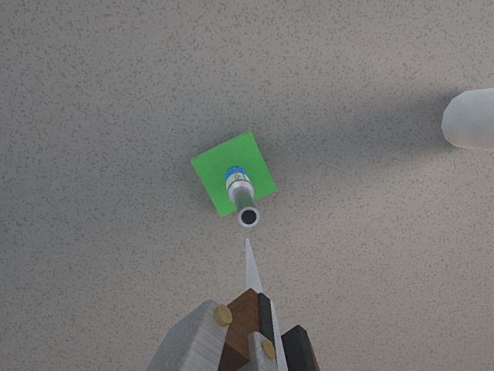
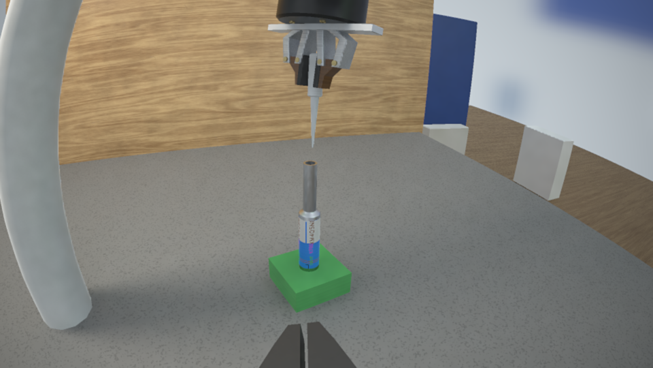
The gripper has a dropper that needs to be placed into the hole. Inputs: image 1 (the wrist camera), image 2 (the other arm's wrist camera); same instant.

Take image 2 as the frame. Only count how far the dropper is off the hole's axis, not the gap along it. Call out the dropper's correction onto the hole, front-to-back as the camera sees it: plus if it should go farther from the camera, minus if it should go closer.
-7.9 mm
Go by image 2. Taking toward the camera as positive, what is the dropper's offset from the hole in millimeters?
-7.9 mm
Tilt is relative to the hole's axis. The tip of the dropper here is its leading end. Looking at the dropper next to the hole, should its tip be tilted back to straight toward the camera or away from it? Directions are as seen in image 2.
Its tip should be tilted back away from the camera.
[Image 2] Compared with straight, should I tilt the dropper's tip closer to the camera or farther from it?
Farther from the camera.
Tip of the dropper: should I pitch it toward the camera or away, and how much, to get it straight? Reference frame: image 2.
Away, 8°
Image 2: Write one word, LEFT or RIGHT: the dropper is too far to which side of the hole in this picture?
RIGHT
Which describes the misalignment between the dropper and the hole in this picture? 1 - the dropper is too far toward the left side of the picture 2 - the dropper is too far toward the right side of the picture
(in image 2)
2
